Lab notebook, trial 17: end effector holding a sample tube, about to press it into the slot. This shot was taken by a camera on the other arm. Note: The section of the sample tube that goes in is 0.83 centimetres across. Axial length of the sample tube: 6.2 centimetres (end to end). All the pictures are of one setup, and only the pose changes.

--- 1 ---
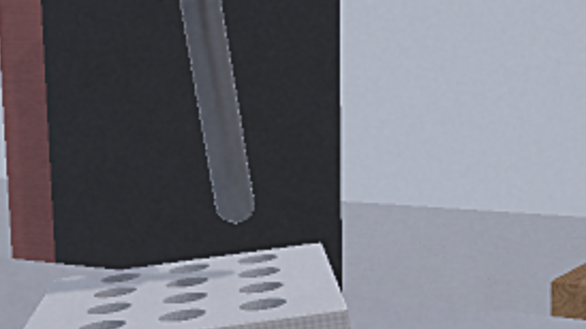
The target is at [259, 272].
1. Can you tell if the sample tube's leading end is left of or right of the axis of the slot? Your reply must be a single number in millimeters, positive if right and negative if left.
-3
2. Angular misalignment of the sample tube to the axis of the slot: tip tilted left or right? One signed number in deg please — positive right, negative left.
1.6
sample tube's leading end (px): [237, 221]

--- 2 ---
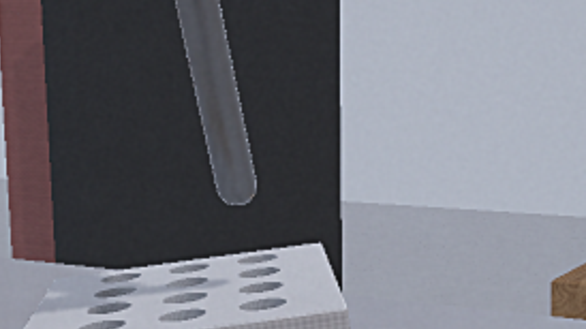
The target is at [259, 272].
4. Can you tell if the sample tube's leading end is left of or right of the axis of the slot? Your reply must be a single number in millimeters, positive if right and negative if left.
-2
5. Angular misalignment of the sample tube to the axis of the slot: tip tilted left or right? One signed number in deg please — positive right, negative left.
3.7
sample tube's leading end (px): [240, 203]

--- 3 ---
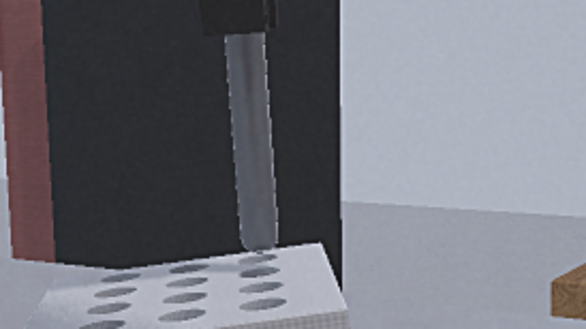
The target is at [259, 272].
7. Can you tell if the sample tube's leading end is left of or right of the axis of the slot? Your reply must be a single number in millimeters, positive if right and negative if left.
1
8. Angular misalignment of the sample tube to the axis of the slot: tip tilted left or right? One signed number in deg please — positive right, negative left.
-3.4
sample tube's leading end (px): [260, 253]

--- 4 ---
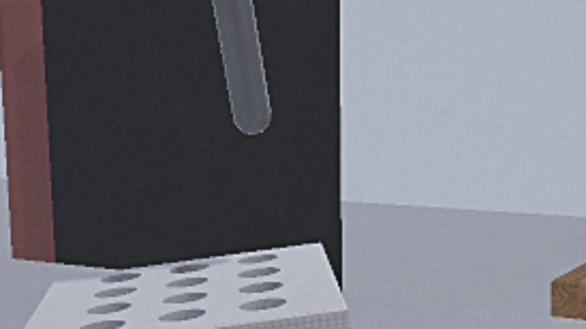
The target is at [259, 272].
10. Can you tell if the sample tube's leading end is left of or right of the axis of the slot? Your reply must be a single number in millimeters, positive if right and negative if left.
3
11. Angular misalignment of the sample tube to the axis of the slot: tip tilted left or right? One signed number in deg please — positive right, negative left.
2.0
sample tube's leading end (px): [255, 133]
